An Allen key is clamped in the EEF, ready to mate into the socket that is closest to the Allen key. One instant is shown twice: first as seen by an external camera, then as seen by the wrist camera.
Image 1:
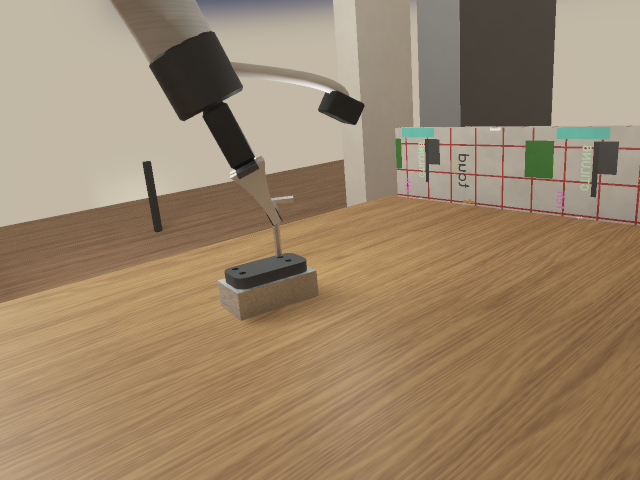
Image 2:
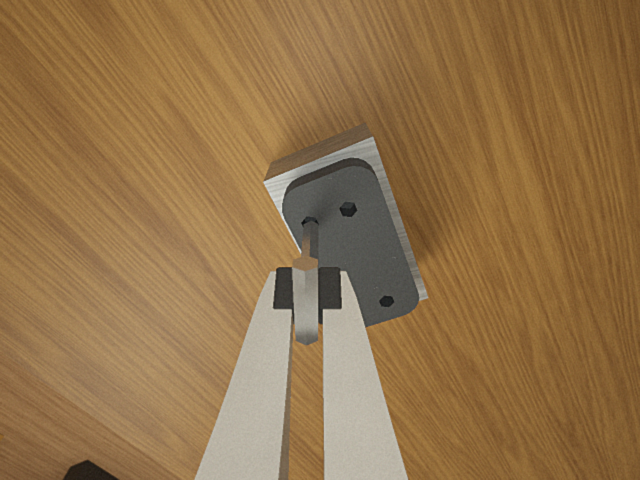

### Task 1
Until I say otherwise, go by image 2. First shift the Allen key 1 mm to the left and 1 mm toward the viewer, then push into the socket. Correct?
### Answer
Not yet. Twist the Allen key 22.8° anticlockwise, as seen from its back end. Then make that move, and slide it straight in.
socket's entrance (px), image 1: x=280, y=257
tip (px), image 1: x=279, y=256
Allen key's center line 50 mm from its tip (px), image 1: x=274, y=213
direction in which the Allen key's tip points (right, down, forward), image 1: [0.08, 0.96, 0.27]
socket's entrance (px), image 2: x=310, y=223
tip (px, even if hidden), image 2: x=311, y=227
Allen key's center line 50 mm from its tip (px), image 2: x=308, y=298
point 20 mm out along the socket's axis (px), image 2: x=308, y=246
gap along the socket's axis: 1 mm
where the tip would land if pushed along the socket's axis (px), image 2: x=311, y=226
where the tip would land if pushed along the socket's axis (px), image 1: x=279, y=257
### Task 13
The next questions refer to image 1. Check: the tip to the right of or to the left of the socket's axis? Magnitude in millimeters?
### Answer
left, 1 mm
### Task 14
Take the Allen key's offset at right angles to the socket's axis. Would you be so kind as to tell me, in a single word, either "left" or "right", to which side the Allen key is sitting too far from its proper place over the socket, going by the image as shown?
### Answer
left
